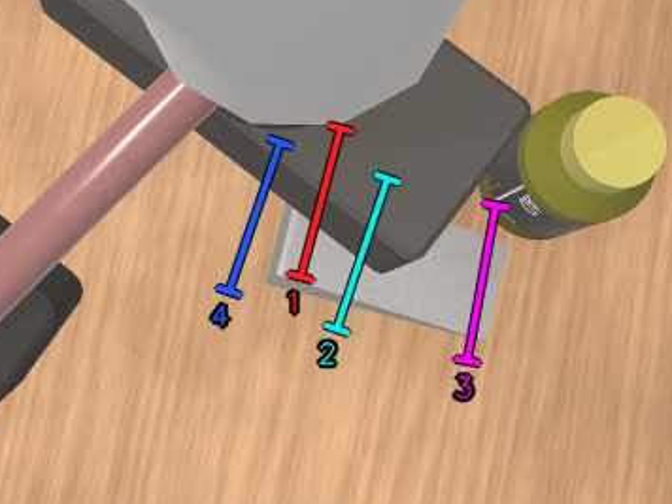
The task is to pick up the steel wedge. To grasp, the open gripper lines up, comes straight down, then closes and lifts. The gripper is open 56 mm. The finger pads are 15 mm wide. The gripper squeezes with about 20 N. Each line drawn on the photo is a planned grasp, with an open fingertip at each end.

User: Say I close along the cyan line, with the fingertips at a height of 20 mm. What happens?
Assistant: It's held firmly, and lifts cleanly.
